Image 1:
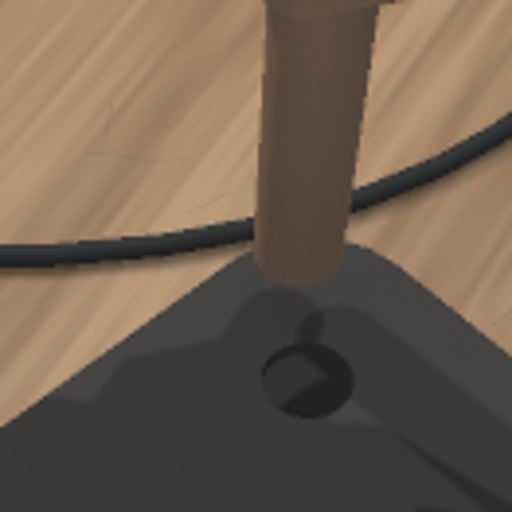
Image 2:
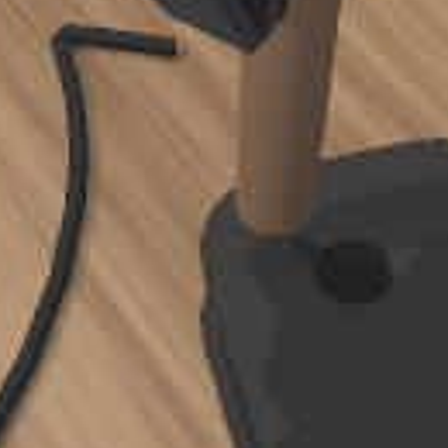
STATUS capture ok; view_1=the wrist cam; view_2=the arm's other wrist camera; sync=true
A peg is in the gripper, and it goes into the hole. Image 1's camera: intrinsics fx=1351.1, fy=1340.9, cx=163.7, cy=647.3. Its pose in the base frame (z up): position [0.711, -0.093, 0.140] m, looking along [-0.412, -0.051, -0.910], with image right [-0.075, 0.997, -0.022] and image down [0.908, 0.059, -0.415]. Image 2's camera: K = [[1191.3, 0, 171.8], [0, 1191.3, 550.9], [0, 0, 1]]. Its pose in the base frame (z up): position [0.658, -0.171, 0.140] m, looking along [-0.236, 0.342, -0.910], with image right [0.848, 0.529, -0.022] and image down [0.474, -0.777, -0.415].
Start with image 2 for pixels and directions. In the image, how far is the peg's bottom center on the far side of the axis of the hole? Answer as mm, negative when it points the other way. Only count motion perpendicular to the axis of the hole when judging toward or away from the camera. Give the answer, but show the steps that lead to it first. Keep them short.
Image 2: bottom at (274, 209), hole at (353, 272)
Image 1: bottom at (297, 258), hole at (307, 380)
Let g be the gap along the axis, d the offset away from image 2's camera, and s the offset to the right in image 2
s ≈ -9.9 mm
In image 2 it looks 5.5 mm out along the axis: 0.62 g + 0.78 d + 0.04 s = 5.5
In image 1 it looks -2.5 mm across the axis (right is positive): 0.89 d + 0.46 s = -2.5
Solving: g = 6.6 mm, d = 2.3 mm
Answer: 2.3
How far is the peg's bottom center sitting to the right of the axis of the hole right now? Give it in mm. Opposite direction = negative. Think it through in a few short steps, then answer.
Bottom at (274, 209), hole at (353, 272)
Gap along the axis ≈ 6.7 mm
Pushed straight in, it lands at (271, 247)
Its miss has a component of 84.3 px left
Scale that way ≈ 8.51 px/mm
Offset = 84.3 / 8.51 = 9.9 mm
Answer: -9.9
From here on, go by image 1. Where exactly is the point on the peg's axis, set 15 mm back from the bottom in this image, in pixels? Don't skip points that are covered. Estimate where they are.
(308, 146)
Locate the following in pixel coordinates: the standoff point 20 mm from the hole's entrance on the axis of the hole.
(324, 245)
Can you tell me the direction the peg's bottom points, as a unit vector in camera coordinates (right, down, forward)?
[0.02, 0.41, 0.91]
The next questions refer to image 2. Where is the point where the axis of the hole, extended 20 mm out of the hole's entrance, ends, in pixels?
(376, 149)
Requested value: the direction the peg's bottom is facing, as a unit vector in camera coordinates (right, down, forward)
[0.02, 0.41, 0.91]
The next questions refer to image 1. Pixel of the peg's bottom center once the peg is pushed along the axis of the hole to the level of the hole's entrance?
(292, 301)
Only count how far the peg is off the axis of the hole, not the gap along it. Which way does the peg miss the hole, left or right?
left
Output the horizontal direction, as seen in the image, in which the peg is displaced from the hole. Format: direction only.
left
